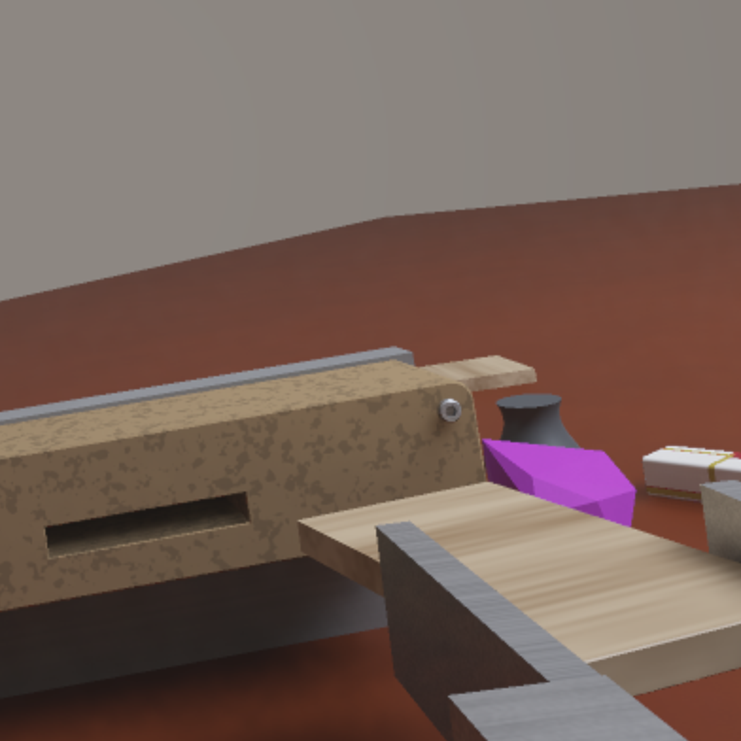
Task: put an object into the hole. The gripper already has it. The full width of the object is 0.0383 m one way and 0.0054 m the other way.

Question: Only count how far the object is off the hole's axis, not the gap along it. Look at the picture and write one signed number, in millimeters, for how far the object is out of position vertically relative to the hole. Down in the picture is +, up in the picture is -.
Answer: -5.0 mm

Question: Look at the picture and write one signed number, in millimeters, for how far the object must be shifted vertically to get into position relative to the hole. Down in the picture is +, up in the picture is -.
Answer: +5.0 mm

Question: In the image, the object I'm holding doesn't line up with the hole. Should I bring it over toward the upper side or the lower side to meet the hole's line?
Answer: lower

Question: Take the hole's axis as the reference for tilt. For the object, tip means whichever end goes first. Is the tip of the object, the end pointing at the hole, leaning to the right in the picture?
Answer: No

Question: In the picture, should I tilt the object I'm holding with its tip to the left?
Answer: No

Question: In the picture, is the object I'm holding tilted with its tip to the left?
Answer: Yes

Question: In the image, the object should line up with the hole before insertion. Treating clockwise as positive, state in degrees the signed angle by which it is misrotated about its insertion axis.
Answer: +2°

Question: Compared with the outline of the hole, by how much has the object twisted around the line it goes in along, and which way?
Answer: Clockwise, 2°.

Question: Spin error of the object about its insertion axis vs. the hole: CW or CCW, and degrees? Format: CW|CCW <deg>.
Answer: CW 2

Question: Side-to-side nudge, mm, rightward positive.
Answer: -41.8 mm

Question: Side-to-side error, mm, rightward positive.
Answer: 41.8 mm

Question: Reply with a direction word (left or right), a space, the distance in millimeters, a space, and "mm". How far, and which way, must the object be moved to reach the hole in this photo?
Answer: left 41.8 mm
